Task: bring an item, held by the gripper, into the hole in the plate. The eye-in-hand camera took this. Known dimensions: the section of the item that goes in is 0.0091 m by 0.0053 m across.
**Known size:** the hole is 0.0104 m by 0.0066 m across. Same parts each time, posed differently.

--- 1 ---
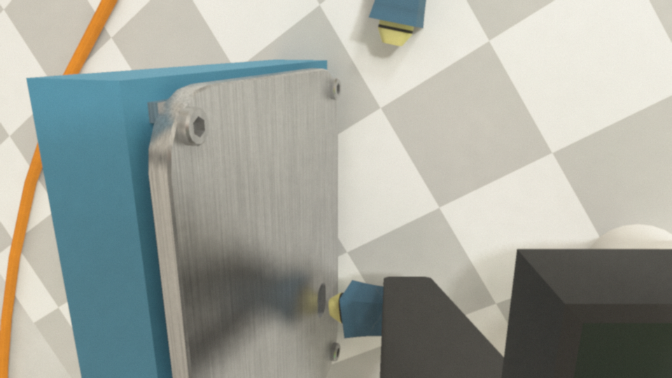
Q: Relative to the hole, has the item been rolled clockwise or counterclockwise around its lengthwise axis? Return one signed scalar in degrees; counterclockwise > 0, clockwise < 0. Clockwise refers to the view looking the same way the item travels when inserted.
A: 0

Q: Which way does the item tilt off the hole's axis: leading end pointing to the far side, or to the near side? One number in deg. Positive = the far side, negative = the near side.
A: +3

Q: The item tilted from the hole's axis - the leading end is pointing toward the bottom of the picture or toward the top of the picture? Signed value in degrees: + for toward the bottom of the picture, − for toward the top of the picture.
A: +6

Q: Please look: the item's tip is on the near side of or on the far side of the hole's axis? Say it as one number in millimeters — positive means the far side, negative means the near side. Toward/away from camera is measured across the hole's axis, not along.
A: +3.4

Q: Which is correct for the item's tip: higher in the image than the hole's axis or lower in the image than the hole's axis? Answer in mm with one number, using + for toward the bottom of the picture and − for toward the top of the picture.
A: +1.5

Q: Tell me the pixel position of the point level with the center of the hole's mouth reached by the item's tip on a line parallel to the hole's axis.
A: [324, 305]

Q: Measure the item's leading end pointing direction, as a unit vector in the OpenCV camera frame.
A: [-0.94, 0.02, 0.34]

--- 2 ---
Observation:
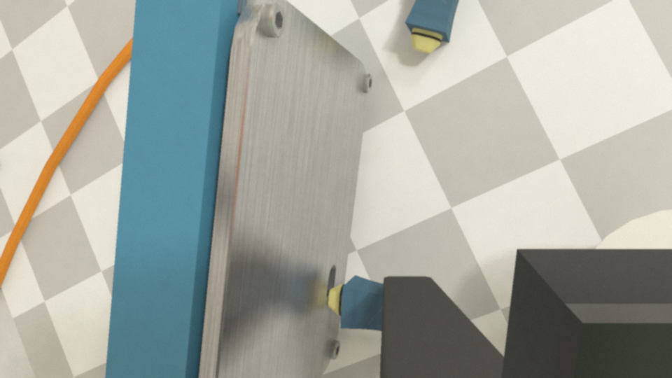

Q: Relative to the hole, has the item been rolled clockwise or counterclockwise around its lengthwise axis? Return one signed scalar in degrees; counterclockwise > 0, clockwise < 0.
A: +2

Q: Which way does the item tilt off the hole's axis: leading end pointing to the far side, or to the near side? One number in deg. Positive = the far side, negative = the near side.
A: +1

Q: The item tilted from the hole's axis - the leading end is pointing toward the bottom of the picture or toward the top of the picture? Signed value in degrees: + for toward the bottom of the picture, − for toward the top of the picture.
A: +2

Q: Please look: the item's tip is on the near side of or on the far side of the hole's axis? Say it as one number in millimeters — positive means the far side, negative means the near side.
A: +1.3

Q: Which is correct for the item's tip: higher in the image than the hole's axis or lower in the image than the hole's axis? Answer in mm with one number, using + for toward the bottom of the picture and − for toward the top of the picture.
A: +4.3

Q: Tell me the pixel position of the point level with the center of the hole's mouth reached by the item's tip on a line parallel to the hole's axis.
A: [329, 297]

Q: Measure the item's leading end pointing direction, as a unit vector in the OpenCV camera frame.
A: [-0.95, -0.09, 0.31]

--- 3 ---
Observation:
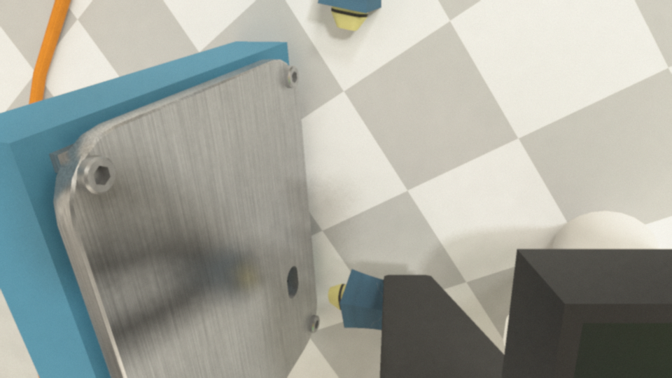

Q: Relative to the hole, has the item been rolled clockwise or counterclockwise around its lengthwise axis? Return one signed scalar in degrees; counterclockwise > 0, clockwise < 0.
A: +17

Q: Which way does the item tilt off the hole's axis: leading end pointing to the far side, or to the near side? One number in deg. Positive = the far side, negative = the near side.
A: -4

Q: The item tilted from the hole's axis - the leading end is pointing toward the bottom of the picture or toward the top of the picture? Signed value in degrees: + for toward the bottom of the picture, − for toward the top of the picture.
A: +1

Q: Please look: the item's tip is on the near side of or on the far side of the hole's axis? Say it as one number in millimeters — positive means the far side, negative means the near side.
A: +0.6

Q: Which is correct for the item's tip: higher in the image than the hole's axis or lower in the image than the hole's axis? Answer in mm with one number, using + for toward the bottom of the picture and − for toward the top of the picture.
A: +1.3

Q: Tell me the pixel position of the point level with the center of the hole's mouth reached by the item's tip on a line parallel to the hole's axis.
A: [292, 286]

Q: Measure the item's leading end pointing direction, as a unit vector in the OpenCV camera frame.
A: [-0.95, -0.12, 0.29]

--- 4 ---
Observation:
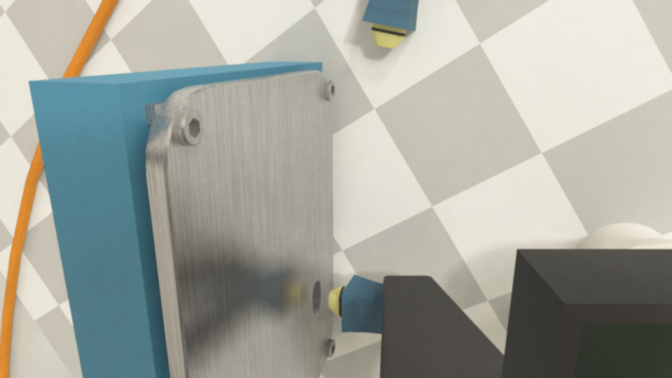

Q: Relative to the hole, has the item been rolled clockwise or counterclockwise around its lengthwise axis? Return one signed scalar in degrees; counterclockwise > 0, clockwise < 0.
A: 0

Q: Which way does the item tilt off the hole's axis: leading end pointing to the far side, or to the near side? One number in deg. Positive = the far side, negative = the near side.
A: 0

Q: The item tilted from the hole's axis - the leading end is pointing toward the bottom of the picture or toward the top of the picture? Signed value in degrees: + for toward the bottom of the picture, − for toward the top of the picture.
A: 0

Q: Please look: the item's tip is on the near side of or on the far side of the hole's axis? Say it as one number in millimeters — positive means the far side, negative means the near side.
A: 0.0

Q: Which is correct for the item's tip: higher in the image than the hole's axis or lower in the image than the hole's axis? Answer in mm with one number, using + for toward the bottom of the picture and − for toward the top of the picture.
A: 0.0

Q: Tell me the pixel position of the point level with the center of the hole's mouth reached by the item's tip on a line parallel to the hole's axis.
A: [316, 297]

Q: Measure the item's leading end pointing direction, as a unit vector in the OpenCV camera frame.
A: [-0.95, -0.09, 0.31]

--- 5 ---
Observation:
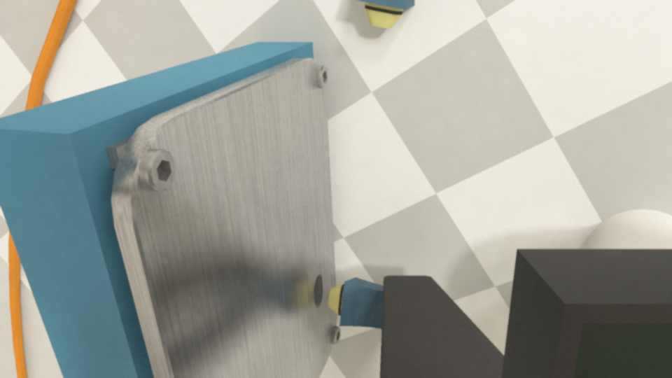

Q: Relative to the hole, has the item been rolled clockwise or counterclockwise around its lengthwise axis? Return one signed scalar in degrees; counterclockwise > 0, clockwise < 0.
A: -28

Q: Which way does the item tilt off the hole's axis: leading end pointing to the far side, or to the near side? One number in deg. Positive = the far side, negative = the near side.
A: 0

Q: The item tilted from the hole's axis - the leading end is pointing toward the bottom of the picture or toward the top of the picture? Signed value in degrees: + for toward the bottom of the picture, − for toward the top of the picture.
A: 0

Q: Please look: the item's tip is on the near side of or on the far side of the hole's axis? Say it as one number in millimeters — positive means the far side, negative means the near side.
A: +3.7

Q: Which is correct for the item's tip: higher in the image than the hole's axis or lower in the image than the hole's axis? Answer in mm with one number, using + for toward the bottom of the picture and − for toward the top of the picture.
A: +1.1

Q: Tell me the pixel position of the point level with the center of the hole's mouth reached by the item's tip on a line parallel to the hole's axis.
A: [321, 296]

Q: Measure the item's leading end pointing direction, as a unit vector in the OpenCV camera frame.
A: [-0.95, -0.09, 0.31]
